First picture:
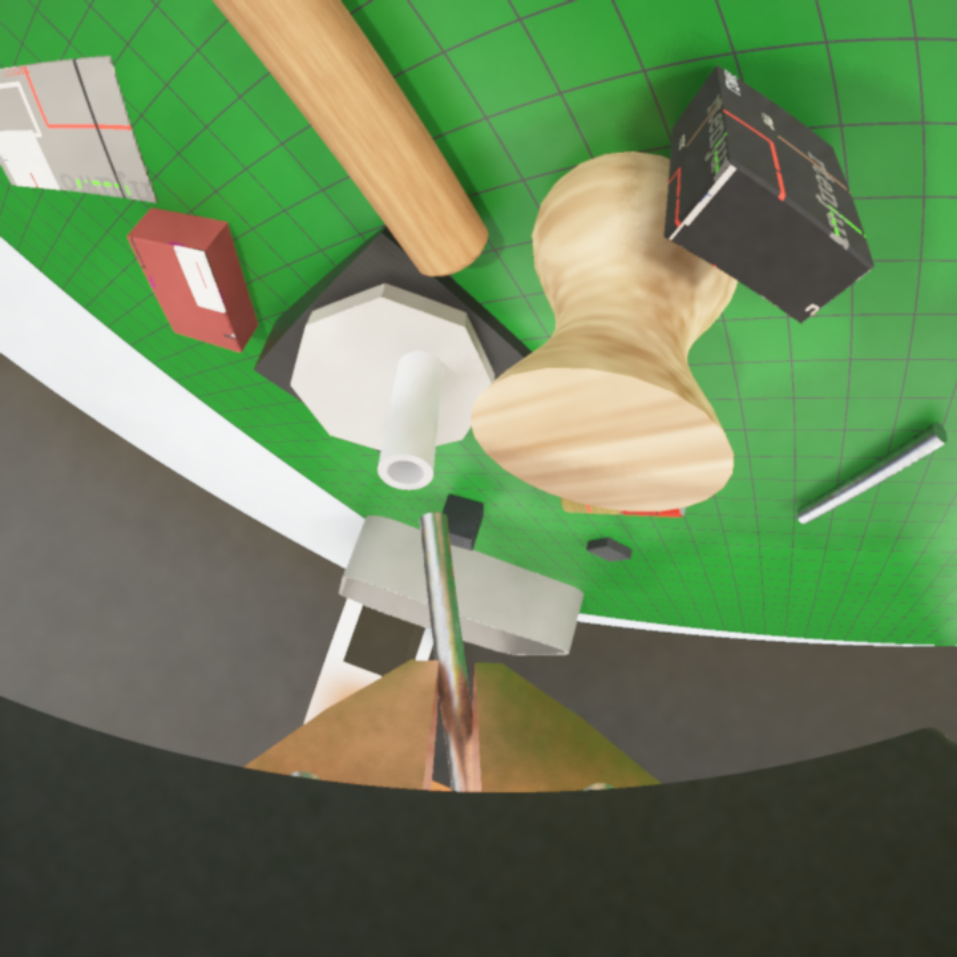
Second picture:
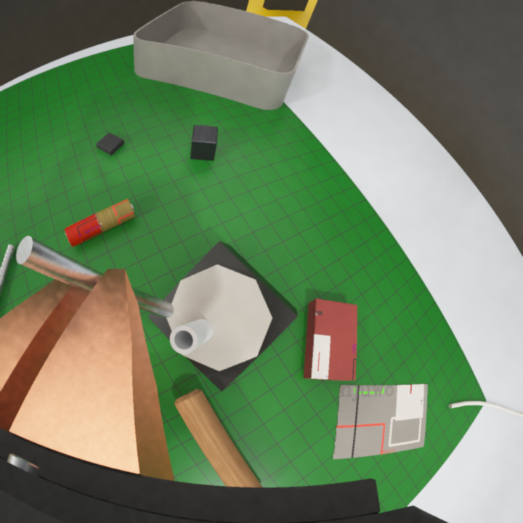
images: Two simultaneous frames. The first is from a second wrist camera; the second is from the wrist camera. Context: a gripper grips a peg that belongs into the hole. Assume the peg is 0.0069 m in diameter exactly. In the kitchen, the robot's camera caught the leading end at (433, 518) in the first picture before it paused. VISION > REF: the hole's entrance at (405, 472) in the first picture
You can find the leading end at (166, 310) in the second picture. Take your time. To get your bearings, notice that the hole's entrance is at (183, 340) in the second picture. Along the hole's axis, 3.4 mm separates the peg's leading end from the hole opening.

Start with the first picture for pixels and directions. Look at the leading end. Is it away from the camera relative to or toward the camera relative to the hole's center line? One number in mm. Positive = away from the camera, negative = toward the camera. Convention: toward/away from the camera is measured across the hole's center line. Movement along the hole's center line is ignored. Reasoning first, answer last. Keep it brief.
The first picture: leading end at (433, 518), hole at (405, 472)
The second picture: leading end at (166, 310), hole at (183, 340)
Let g be the gap along the axis, d the offset away from the first picture's camera, and s the offset to the right in the first picture
s ≈ 7.8 mm
In the first picture it looks 10.3 mm out along the axis: 0.78 g + 0.63 d - 0.03 s = 10.3
In the second picture it looks -14.8 mm across the axis (down is positive): -0.82 d - 0.57 s = -14.8
Solving: g = 3.3 mm, d = 12.6 mm
Answer: 12.6

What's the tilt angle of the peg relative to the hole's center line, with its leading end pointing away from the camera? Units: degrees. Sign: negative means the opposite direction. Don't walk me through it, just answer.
-11

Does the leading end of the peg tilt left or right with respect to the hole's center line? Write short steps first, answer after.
Leading end at (433, 518)
50 mm back along its center line: (458, 722)
If it were straight, that would be at (418, 718)
The difference has a component of 43.6 px right
At about 4.69 px/mm, that's 43.6 / 4.69 = 9.3 mm
Its rear end leans asin(9.3 / 50) = 11° that way, so its leading end points left
Answer: Left

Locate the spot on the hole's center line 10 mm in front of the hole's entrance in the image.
(400, 507)

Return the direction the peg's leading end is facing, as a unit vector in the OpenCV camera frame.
[-0.14, -0.88, 0.45]

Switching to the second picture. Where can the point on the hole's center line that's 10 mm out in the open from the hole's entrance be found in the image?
(176, 343)

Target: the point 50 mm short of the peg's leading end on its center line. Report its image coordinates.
(88, 279)

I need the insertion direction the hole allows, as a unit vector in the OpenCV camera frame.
[0.01, 0.13, 0.99]

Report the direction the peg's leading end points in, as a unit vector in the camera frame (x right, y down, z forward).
[0.18, 0.33, 0.93]

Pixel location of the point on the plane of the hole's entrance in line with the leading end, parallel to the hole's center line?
(169, 309)

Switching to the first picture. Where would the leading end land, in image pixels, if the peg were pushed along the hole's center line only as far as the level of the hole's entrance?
(434, 507)

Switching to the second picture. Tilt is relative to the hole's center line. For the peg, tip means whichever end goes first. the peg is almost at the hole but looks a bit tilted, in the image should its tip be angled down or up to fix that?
its tip should be angled up.

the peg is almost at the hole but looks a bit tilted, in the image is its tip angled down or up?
its tip is angled down.
